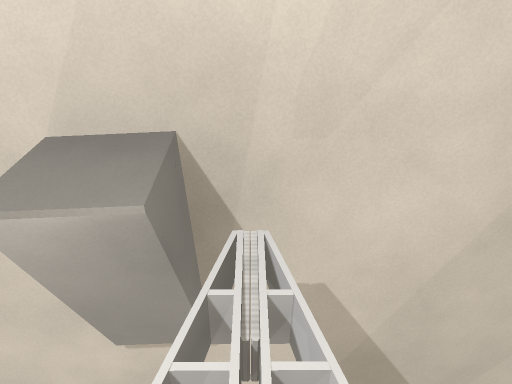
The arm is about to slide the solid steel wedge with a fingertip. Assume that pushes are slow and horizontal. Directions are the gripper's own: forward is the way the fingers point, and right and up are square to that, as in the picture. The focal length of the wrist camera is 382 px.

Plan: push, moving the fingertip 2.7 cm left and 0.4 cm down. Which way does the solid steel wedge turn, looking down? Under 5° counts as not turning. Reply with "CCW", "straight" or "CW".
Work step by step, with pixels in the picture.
The push goes from (250, 250) to (157, 261).
In the picture, it goes mostly left.
The center of mass is at (122, 249). Projected to the push's height, it's at (115, 266).
The push's line passes through the center of mass.
Pushing left, through the center of mass, slides it with almost no turn.
Answer: straight
